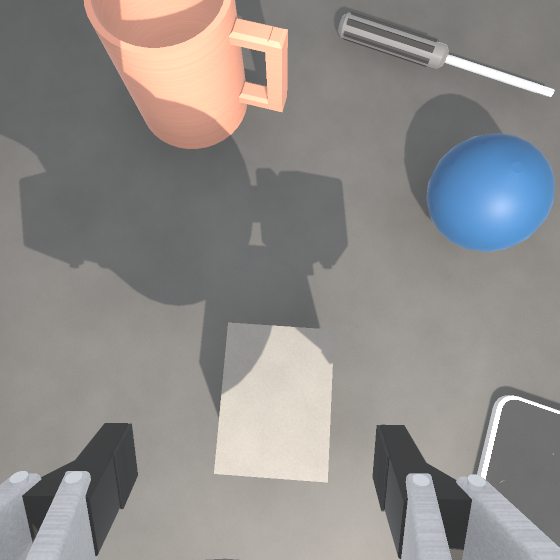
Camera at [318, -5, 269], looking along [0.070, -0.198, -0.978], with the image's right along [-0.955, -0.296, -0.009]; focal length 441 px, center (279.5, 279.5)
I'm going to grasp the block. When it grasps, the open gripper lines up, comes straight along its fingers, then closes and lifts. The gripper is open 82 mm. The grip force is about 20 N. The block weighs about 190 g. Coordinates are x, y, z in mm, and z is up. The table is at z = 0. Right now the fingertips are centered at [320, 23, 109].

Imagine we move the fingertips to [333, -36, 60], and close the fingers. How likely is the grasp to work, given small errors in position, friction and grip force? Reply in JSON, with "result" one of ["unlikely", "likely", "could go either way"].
{"result": "could go either way"}
